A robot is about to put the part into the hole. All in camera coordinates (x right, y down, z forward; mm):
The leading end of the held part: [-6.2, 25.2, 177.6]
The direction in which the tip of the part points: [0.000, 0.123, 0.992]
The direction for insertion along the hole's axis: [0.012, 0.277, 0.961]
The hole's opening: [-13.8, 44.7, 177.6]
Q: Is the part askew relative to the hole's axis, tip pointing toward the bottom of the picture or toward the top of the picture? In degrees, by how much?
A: up, 9.0 degrees
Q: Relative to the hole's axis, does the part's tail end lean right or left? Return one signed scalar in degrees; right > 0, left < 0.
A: 0.7
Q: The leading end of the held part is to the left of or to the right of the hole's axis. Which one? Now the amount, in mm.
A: right, 7.7 mm
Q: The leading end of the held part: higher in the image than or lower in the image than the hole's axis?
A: higher
